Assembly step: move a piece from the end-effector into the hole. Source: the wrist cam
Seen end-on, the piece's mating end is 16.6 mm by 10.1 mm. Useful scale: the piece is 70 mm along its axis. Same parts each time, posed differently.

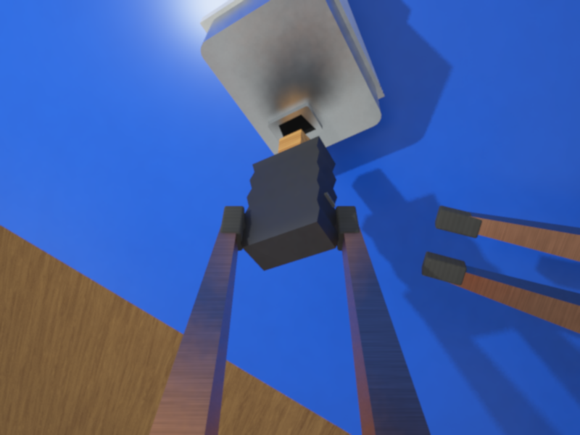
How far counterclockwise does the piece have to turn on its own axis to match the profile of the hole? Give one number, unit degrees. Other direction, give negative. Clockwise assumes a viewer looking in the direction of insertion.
1
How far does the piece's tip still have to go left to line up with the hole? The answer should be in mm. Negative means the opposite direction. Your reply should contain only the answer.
0.3
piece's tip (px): (295, 141)
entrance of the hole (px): (295, 128)
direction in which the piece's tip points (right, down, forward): [0.04, -0.71, 0.71]
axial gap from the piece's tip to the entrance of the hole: 6.8 mm

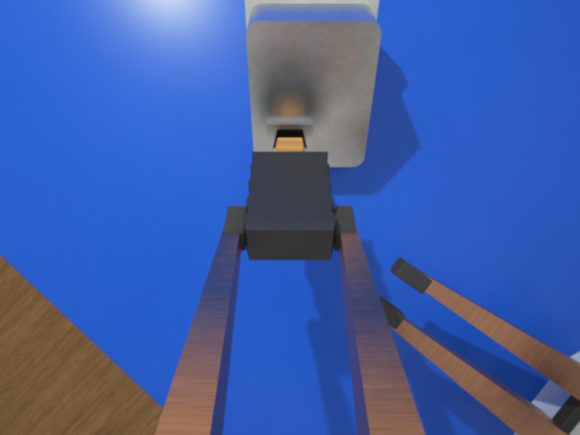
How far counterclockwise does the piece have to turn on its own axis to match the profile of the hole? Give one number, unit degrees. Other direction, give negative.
0
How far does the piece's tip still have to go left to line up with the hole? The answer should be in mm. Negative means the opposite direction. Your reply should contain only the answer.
0.0
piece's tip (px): (289, 146)
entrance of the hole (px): (289, 138)
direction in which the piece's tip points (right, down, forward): [0.00, -0.67, 0.75]
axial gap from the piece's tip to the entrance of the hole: 6.8 mm

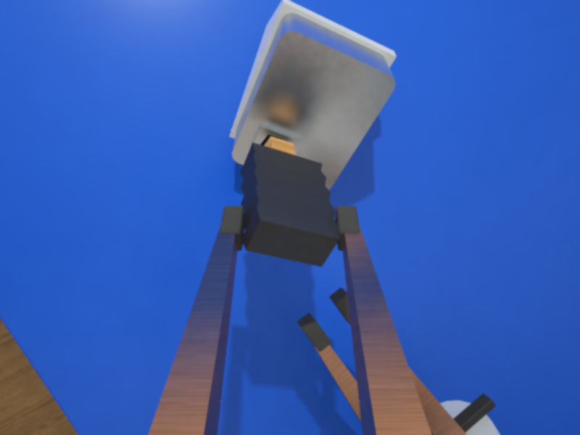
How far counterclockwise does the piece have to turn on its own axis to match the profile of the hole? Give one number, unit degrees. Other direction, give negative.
-1
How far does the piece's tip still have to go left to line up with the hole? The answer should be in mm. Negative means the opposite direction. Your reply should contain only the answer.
1.3
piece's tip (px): (278, 147)
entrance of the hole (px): (275, 147)
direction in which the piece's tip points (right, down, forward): [-0.10, -0.65, 0.75]
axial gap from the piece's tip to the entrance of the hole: 7.7 mm

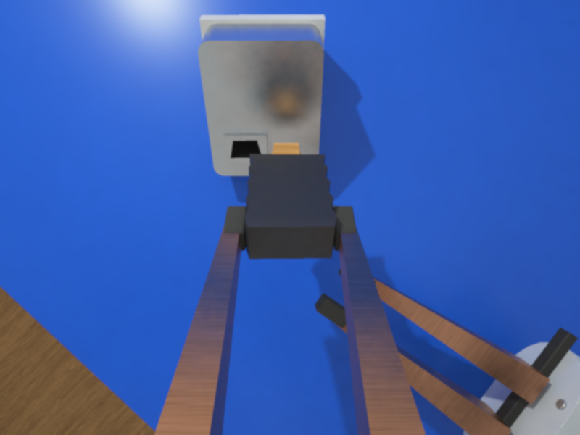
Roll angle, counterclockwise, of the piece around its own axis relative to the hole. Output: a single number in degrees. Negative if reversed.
-1
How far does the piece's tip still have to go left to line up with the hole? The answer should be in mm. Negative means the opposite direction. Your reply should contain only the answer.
21.3
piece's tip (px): (286, 151)
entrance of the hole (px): (245, 149)
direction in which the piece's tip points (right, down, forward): [-0.03, -0.62, 0.78]
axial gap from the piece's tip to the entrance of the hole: 15.2 mm

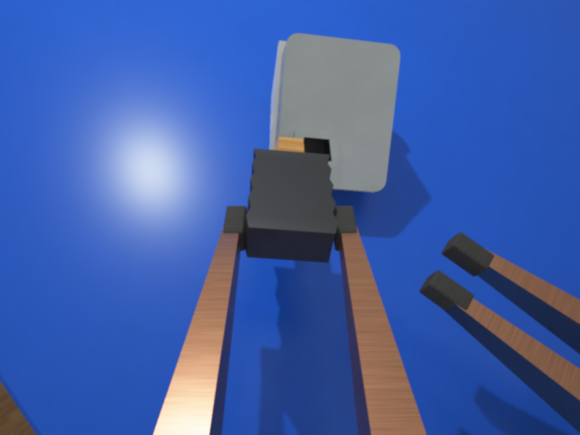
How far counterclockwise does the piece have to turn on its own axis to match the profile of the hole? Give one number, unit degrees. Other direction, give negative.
-1
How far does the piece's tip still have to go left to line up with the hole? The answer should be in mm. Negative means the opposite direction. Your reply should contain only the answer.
-13.9
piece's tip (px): (290, 146)
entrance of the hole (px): (315, 149)
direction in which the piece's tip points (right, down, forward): [0.00, -0.67, 0.75]
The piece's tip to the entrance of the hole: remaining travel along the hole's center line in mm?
Can't tell exactly from nearly end-on: about 0 to 9 mm. A look from the side would help.

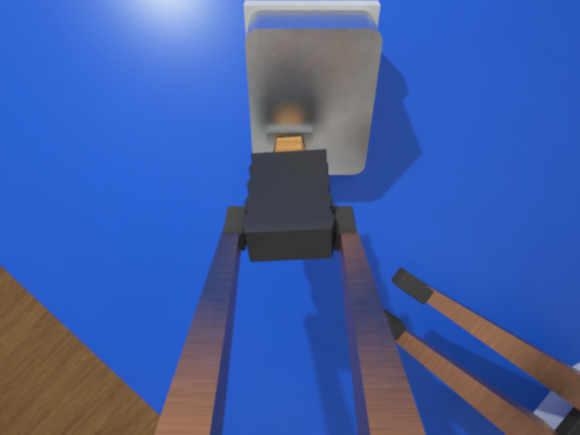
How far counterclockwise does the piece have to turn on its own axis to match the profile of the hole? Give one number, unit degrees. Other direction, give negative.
-4
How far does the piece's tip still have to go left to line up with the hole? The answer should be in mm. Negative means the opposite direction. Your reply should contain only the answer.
0.0
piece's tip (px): (289, 145)
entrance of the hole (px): (289, 146)
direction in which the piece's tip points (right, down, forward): [0.00, -0.67, 0.74]
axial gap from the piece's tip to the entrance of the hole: 1.8 mm

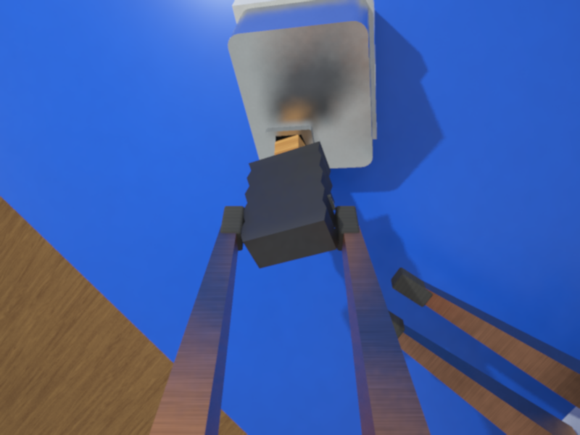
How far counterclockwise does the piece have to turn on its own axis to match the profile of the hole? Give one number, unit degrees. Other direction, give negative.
-11
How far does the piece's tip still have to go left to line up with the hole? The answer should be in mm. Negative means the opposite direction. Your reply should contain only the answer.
0.0
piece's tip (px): (290, 146)
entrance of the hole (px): (290, 144)
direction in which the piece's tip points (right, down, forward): [0.00, -0.67, 0.75]
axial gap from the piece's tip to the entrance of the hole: 1.4 mm

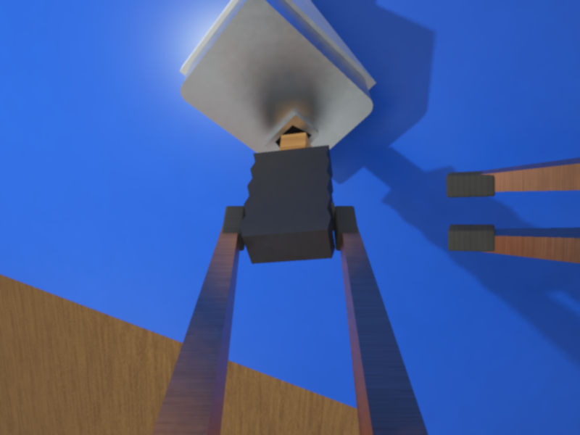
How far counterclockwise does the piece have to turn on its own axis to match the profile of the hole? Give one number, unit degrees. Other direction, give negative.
39
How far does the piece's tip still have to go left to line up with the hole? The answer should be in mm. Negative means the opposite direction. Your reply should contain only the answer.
1.7
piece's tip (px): (295, 142)
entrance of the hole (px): (291, 140)
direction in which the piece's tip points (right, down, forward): [0.05, -0.70, 0.71]
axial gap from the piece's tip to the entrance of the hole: 2.4 mm
